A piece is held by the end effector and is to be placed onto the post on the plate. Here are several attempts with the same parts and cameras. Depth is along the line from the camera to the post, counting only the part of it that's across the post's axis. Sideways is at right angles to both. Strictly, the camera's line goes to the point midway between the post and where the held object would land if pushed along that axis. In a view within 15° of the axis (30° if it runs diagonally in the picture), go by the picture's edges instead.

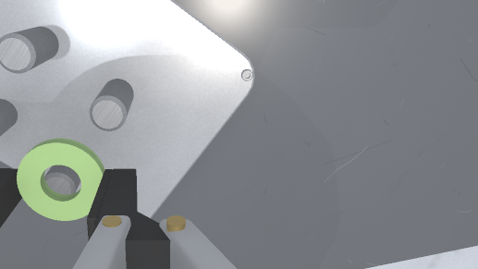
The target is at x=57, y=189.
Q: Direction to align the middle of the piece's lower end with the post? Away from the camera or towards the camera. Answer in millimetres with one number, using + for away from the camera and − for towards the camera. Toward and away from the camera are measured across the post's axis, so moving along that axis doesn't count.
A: 5.4
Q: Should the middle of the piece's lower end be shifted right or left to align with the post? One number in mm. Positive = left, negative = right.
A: 0.0
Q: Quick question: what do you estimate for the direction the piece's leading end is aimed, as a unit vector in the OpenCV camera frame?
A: [-0.02, -0.37, 0.93]

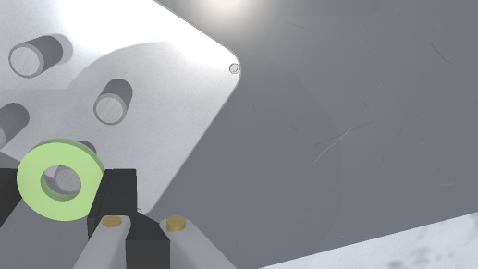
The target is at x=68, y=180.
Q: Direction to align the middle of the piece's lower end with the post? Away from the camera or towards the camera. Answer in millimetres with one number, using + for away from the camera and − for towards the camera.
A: 9.0
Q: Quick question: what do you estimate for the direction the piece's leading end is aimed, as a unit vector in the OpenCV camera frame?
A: [-0.02, -0.37, 0.93]

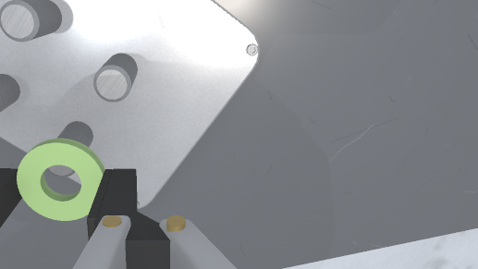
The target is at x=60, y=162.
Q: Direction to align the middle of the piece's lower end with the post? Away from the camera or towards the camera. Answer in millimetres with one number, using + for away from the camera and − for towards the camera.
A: -3.0
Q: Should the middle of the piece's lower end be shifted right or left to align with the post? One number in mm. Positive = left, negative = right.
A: 3.5
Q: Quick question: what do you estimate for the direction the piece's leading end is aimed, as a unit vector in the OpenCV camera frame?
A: [-0.02, -0.37, 0.93]

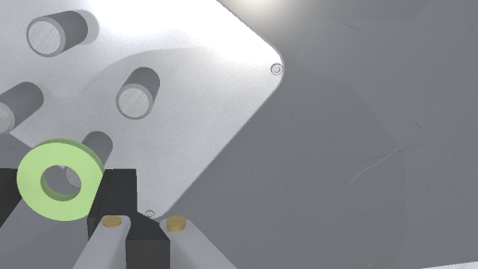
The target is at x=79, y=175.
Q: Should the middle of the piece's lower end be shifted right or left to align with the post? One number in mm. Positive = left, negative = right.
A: -3.9
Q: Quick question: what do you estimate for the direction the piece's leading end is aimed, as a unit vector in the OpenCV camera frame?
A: [-0.02, -0.37, 0.93]

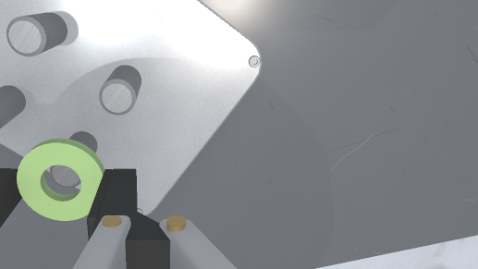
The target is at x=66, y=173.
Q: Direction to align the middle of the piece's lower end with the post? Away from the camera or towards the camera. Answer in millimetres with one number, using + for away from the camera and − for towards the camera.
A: 0.0
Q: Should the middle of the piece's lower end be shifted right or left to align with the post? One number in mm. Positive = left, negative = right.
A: 0.0
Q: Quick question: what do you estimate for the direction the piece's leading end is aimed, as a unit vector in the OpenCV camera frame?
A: [-0.02, -0.37, 0.93]

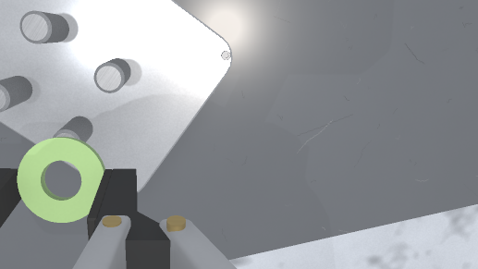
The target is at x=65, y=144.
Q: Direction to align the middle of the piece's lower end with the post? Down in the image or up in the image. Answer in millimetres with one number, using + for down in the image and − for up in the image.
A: -3.6
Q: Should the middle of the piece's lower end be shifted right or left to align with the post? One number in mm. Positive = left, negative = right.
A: 6.6
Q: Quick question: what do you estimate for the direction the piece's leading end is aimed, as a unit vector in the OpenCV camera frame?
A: [-0.04, -0.10, 0.99]

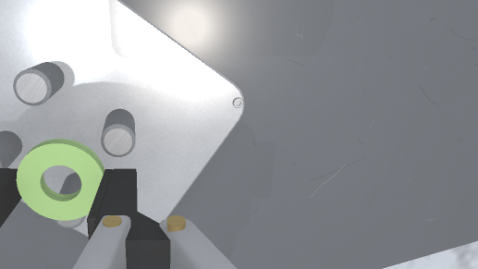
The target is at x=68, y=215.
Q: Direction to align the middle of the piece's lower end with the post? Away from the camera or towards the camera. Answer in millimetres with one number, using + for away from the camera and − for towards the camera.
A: 14.3
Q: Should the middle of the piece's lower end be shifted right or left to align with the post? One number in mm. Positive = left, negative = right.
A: -5.8
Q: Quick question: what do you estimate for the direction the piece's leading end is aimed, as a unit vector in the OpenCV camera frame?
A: [-0.05, -0.39, 0.92]

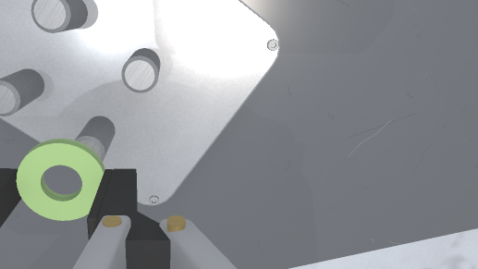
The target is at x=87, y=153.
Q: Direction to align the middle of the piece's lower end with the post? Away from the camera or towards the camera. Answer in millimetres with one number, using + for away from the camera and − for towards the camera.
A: -9.6
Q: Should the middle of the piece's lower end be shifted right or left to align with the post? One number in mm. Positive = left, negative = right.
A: -2.4
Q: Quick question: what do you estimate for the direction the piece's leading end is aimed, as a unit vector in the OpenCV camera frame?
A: [-0.10, -0.38, 0.92]
